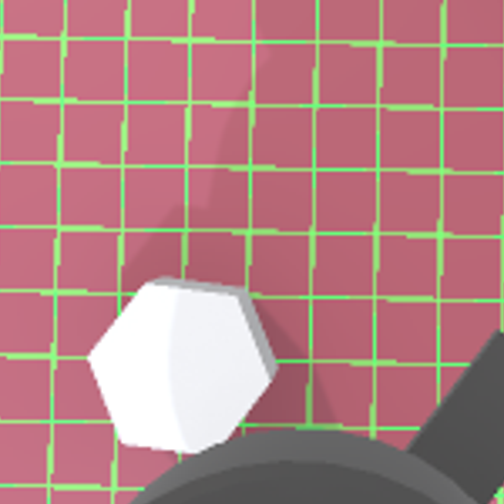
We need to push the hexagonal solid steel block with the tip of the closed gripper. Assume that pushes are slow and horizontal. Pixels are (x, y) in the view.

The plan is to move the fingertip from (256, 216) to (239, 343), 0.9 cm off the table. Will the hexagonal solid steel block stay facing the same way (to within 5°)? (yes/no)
no
